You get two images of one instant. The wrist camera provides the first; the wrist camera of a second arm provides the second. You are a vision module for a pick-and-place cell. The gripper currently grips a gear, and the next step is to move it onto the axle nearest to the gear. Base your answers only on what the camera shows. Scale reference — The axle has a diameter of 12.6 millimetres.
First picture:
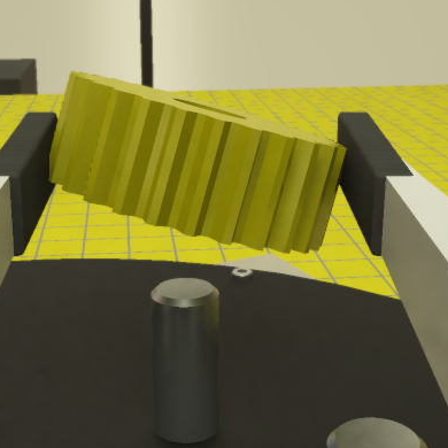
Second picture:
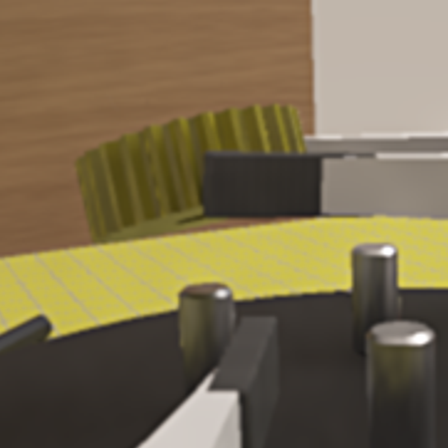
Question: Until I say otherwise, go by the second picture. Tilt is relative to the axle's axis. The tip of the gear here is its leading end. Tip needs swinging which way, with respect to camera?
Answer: Away from the camera.

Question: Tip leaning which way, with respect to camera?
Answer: Toward the camera.

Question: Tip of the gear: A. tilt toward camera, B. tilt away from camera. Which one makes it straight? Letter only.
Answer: B

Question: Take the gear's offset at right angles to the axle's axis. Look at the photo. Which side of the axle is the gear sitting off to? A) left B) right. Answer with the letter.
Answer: B

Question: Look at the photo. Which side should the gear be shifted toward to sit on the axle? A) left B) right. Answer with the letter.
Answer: A

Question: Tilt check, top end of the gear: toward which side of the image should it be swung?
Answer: Right

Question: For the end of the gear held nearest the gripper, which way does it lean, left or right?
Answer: left
